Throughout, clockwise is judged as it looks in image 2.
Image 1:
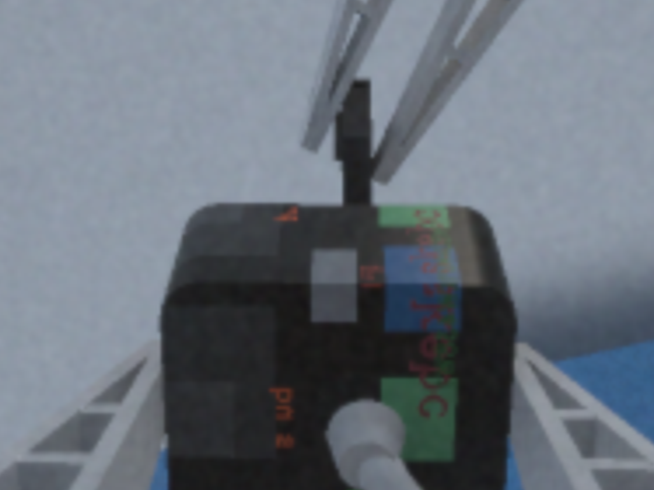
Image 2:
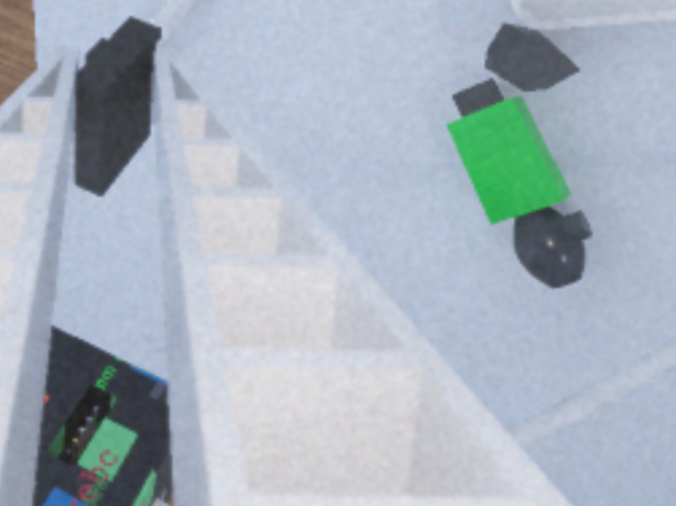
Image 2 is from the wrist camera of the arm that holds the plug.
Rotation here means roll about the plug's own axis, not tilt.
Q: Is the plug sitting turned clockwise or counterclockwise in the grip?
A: clockwise
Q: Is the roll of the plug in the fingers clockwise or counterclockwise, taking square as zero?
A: clockwise
